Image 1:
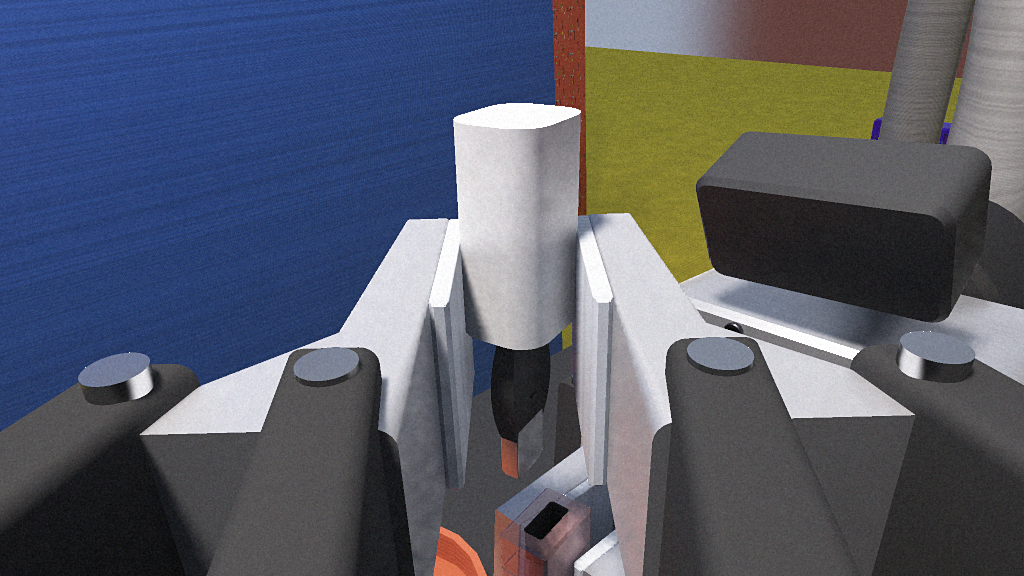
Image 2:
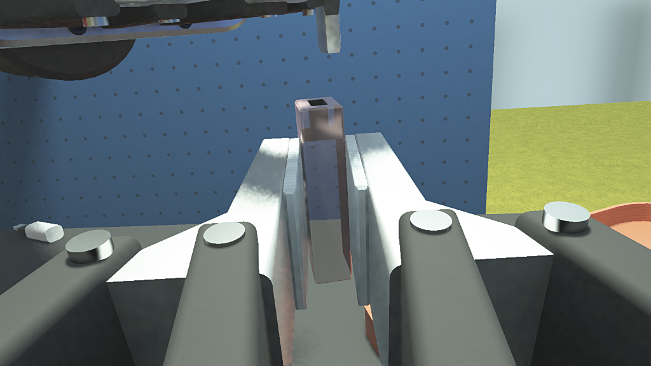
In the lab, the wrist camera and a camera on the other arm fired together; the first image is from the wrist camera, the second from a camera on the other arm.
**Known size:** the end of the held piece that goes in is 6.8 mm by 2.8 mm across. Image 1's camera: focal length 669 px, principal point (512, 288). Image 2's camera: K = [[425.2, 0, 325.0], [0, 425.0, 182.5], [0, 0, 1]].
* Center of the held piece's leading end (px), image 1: (522, 464)
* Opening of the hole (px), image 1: (546, 519)
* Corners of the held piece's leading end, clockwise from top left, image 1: (525, 450), (539, 456), (519, 479), (504, 473)
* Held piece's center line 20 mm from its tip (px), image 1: (521, 340)
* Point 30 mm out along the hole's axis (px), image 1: (544, 338)
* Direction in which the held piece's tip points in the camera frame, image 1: [0.02, 0.90, 0.43]
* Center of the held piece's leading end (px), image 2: (329, 52)
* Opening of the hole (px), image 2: (317, 102)
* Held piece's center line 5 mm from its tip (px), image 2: (327, 24)
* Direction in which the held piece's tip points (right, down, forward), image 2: [0.08, 0.93, 0.36]
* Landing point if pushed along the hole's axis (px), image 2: (332, 100)
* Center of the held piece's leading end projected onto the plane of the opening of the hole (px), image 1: (524, 514)

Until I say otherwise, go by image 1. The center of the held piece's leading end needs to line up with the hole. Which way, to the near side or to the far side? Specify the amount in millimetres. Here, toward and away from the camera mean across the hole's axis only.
Near side, 1.1 mm

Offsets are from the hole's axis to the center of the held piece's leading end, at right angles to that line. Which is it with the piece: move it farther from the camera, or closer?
Move it closer to the camera, 1.1 mm.

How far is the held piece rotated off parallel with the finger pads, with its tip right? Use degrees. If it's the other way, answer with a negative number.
-1

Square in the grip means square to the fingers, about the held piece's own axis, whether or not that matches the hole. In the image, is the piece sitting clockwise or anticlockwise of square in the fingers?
clockwise

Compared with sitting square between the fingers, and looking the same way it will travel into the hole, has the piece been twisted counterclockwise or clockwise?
clockwise

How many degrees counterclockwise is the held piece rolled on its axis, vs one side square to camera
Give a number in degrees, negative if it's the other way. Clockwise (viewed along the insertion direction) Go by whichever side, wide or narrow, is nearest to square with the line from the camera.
-31

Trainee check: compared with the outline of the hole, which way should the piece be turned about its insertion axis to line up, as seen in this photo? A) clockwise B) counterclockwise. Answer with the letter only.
A

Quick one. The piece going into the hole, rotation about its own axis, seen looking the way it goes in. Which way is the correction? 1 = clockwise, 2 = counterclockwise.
1

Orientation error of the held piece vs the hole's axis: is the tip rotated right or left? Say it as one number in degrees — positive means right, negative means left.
-1
